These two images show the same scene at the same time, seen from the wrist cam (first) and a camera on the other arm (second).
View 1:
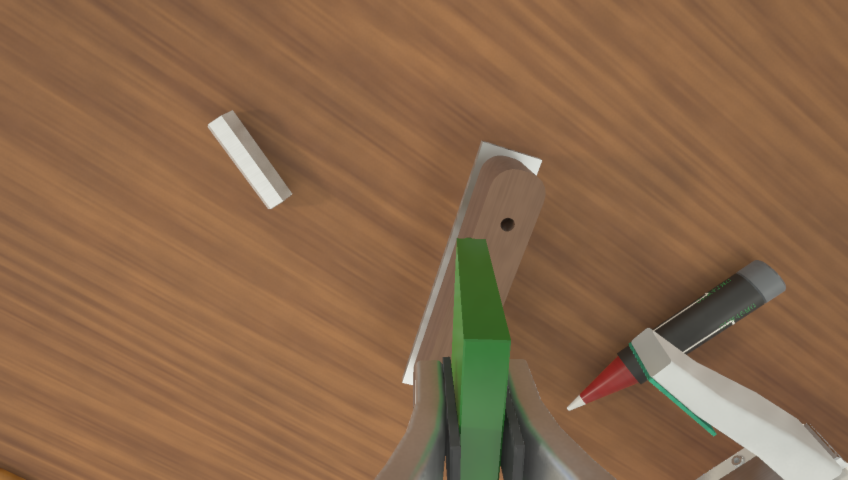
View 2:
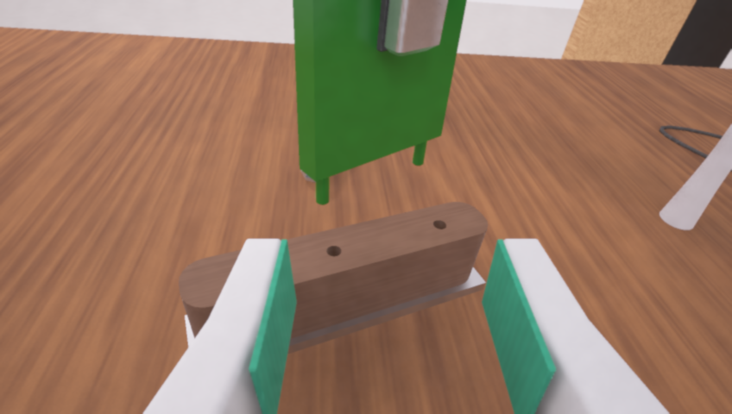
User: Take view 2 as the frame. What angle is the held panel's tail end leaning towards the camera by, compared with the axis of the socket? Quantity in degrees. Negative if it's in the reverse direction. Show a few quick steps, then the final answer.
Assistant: If it were straight, the held panel would be seen about 54° from end-on
It's seen about 57° from end-on
Its tail end leans 57 - 54 = 3° further from the camera, so its tip points nearer to the camera
Final answer: -3
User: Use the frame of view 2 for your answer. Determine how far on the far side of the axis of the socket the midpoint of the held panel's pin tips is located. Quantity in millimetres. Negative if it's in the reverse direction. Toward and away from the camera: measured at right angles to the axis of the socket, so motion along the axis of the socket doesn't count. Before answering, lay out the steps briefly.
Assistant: View 2: tip at [374, 181], socket at [389, 237]
View 1: tip at [465, 303], socket at [487, 277]
Let g be the gap along the axis, d the offset away from view 2's camera, and s the offset to the right in view 2
s ≈ -9.2 mm
In view 2 it looks 20.0 mm out along the axis: 0.73 g + 0.68 d + 0.03 s = 20.0
In view 1 it looks 6.6 mm out along the axis: 0.42 g - 0.84 d - 0.35 s = 6.6
Solving: g = 21.5 mm, d = 6.7 mm
Final answer: 6.7
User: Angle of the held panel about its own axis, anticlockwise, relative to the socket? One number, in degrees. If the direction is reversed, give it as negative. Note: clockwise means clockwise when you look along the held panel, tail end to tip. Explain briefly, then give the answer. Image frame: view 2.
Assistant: Across its tip, its midline runs from [317, 204] to [421, 162]
Matched to the socket, that would run from [308, 193] to [432, 170]
So it's rolled about 16° anticlockwise
Final answer: 16
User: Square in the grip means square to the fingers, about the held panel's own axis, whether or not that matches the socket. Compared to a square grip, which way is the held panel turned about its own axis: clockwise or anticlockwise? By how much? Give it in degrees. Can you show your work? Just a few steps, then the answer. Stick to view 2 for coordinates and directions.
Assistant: Across its tip, its midline runs from [317, 204] to [421, 162]
Square in the fingers, that would run from [318, 205] to [420, 161]
So it's rolled about 1° clockwise
Final answer: clockwise, 1 degree
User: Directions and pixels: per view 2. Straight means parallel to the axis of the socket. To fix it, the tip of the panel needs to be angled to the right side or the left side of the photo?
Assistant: It needs to be angled to the left side.
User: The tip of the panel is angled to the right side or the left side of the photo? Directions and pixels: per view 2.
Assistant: It is angled to the right side.
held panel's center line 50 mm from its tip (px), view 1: [472, 381]
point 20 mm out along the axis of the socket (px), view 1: [495, 298]
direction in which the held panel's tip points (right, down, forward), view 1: [0.03, -0.33, 0.95]
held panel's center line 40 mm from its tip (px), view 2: [383, 78]
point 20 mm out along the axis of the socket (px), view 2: [396, 198]
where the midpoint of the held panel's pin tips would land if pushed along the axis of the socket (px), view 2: [369, 223]
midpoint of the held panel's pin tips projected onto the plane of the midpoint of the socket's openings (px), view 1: [460, 280]
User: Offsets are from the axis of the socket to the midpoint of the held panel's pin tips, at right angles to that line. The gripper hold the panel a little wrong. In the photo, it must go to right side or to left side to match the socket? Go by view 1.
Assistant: Right side
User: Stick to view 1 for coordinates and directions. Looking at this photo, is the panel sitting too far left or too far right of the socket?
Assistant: It's sitting too far left.
